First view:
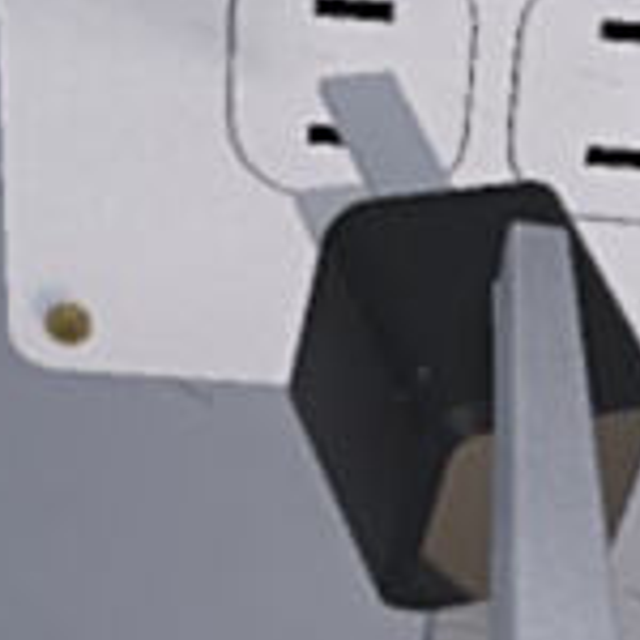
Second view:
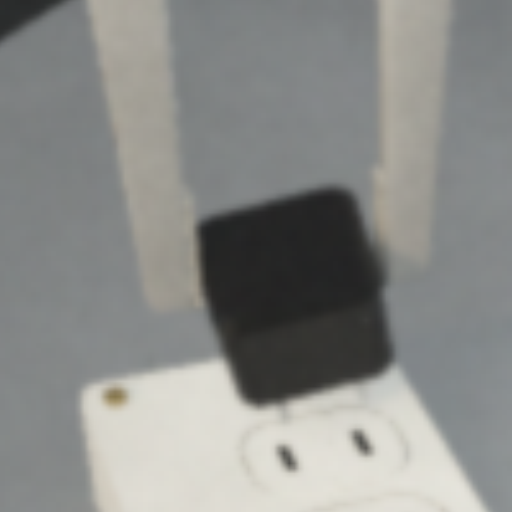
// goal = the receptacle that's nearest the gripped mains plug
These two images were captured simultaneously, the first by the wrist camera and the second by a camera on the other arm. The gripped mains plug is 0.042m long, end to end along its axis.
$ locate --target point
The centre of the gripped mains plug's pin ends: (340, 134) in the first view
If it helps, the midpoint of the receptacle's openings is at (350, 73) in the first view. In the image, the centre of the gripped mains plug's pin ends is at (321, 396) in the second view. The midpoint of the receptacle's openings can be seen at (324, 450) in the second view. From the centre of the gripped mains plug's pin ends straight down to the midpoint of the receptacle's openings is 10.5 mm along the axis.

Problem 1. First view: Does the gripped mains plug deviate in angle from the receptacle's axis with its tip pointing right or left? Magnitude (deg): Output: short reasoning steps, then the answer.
Tip at (340, 134)
30 mm back along its center line: (471, 395)
If it were straight, that would be at (318, 338)
The difference has a component of 161.0 px right
At about 13.23 px/mm, that's 161.0 / 13.23 = 12.2 mm
Its back end leans asin(12.2 / 30) = 24° that way, so its tip points left
Answer: 24° left
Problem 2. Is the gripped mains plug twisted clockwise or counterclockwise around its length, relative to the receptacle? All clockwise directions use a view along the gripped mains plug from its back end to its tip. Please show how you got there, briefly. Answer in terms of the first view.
Across its tip, its midline runs from (305, 138) to (375, 131)
Matched to the receptacle, that would run from (304, 140) to (375, 128)
So it's rolled about 6° clockwise
Answer: Clockwise
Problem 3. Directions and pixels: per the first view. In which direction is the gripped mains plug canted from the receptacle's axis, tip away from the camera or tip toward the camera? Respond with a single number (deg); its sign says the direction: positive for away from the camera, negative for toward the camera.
-13
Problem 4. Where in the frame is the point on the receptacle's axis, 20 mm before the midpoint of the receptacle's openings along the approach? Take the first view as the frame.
(337, 193)
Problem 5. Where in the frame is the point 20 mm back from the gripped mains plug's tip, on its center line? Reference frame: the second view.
(304, 333)
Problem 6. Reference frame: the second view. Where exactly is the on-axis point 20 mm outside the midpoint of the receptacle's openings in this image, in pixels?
(320, 347)
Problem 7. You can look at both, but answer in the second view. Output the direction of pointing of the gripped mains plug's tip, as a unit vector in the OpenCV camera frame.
[0.01, 0.36, 0.93]
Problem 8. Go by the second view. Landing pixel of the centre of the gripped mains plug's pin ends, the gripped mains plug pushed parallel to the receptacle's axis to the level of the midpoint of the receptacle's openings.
(323, 449)
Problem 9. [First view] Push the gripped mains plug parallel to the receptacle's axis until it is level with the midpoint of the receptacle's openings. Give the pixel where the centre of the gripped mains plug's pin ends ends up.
(347, 73)
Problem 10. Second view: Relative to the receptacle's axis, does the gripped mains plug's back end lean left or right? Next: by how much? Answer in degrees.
6° left
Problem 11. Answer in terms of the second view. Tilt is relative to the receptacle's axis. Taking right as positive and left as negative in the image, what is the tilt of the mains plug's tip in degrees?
6°
